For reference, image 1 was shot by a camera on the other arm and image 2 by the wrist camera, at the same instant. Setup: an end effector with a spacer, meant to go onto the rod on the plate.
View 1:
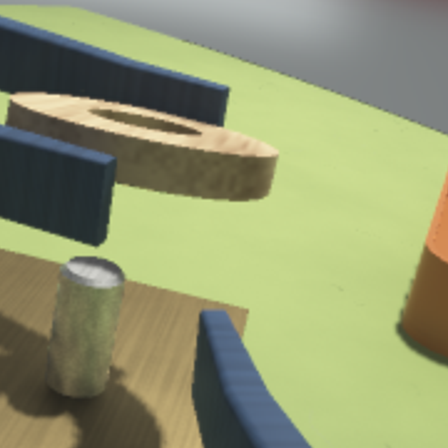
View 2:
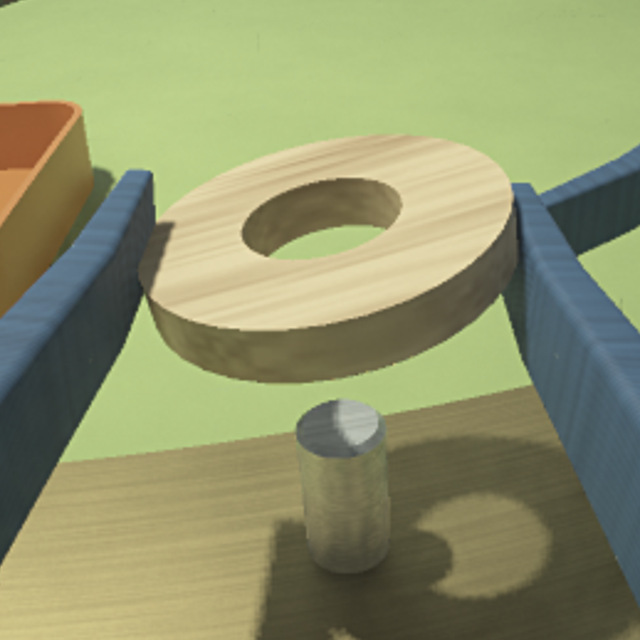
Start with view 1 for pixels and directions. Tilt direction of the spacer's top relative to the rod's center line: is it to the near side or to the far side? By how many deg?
far side, 7.8°
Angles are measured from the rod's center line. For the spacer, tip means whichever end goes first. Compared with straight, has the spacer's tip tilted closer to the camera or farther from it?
Closer to the camera.
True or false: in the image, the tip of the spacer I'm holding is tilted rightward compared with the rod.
False
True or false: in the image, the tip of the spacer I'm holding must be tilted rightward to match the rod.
True
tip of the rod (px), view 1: x=93, y=267
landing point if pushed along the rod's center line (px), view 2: x=341, y=399
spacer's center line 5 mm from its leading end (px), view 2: x=325, y=236
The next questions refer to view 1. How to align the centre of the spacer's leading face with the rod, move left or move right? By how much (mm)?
left, 5.1 mm
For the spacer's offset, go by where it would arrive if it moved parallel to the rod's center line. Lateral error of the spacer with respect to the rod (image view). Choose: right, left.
Right
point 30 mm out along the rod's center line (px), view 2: x=328, y=253
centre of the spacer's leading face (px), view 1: x=136, y=163
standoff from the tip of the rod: 24.7 mm
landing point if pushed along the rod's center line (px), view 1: x=117, y=276
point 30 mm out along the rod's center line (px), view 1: x=115, y=129
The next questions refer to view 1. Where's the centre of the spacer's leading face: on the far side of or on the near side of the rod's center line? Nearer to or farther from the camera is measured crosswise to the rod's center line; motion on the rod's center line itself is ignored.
near side
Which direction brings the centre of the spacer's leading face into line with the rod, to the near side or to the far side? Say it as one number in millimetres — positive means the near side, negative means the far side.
-2.4
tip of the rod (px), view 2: x=340, y=422
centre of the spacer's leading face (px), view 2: x=332, y=266
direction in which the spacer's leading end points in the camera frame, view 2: [0.20, 0.91, 0.36]
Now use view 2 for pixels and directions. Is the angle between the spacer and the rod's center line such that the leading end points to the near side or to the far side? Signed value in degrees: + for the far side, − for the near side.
+0.5
